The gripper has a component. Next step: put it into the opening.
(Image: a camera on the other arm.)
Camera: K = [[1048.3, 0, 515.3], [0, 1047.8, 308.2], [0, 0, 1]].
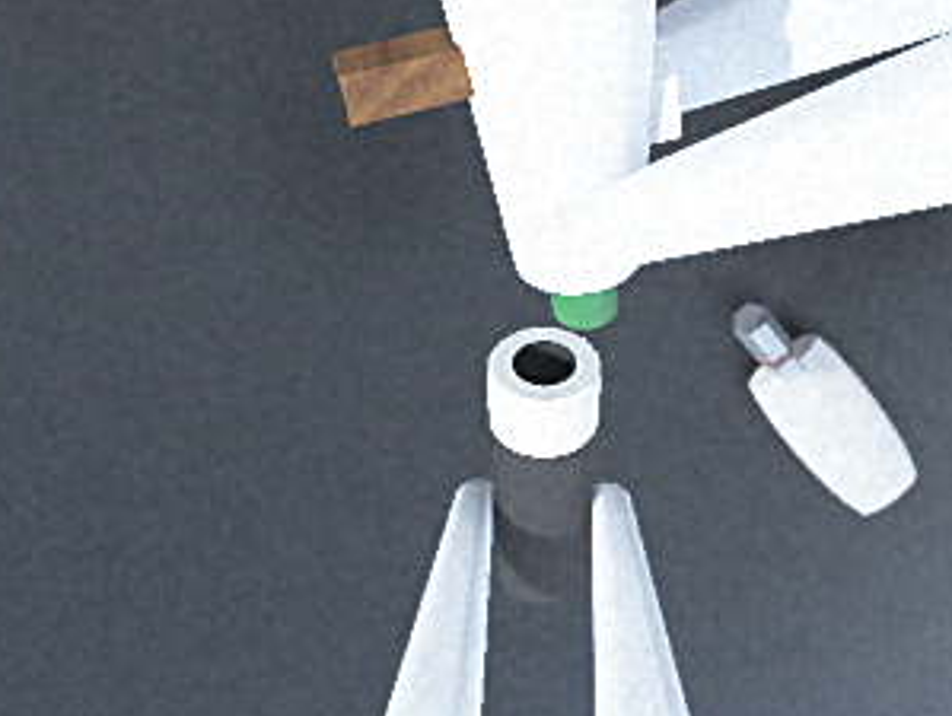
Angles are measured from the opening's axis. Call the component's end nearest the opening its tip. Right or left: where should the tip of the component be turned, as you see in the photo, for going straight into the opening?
left

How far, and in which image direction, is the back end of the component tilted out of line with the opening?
7° to the left
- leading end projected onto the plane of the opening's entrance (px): [582, 373]

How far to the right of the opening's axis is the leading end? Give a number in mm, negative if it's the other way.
4.0
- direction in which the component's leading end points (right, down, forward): [0.13, 0.75, 0.65]
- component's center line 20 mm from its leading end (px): [565, 133]
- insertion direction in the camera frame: [0.01, 0.75, 0.66]
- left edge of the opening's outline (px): [511, 361]
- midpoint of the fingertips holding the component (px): [511, 191]
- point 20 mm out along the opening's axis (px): [545, 206]

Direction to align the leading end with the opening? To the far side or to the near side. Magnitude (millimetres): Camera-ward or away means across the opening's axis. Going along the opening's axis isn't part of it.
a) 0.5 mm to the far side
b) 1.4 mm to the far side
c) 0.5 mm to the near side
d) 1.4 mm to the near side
b

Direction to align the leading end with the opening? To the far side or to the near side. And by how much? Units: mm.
1.4 mm to the far side
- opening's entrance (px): [544, 362]
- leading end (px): [585, 308]

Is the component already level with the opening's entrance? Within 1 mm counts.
no
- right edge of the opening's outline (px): [576, 363]
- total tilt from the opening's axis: 7 degrees
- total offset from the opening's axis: 4.3 mm
